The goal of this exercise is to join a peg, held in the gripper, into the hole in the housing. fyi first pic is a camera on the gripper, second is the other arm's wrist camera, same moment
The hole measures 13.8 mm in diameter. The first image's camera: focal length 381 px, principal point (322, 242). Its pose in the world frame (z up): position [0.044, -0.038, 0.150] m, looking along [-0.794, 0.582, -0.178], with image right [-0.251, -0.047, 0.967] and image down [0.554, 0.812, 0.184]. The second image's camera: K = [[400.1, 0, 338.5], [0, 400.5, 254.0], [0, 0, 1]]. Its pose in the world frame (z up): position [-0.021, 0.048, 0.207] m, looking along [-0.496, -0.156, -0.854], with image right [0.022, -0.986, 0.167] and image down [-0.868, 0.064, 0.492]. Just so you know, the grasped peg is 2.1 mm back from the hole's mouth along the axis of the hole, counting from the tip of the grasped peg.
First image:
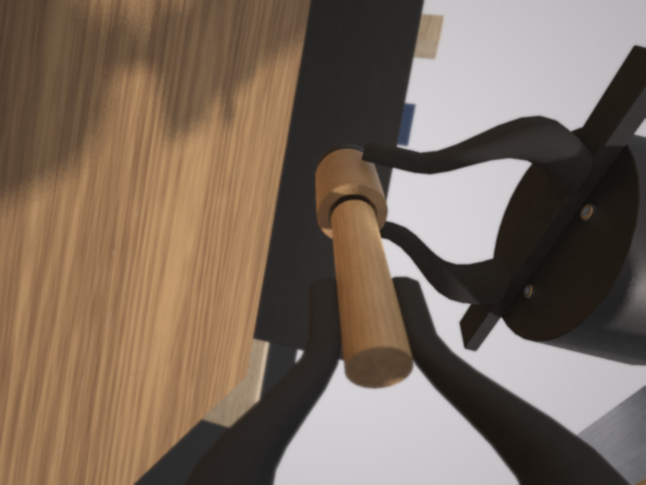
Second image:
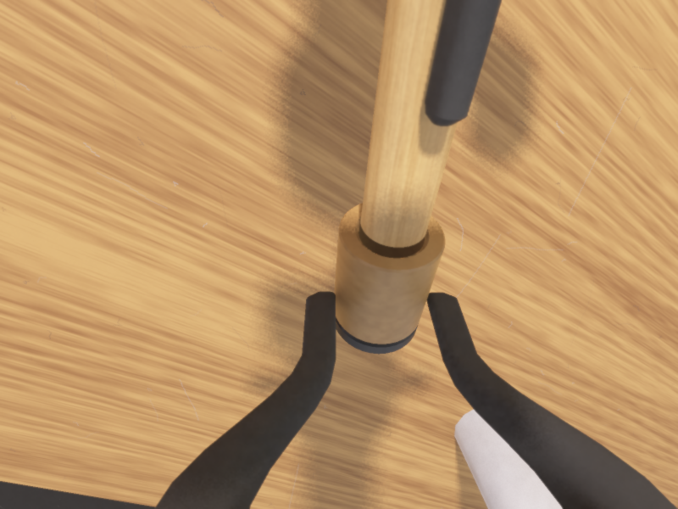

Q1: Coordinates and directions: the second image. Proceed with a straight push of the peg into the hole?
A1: Yes. It's lined up and straight, so guide it straight in.
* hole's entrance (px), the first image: (352, 215)
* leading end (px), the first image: (353, 218)
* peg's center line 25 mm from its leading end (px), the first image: (362, 272)
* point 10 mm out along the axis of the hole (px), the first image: (355, 233)
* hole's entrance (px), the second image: (392, 231)
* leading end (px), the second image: (393, 223)
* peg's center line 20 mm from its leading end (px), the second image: (411, 134)
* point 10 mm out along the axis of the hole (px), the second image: (399, 192)
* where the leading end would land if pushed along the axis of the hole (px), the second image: (392, 231)
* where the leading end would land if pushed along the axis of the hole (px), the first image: (352, 215)
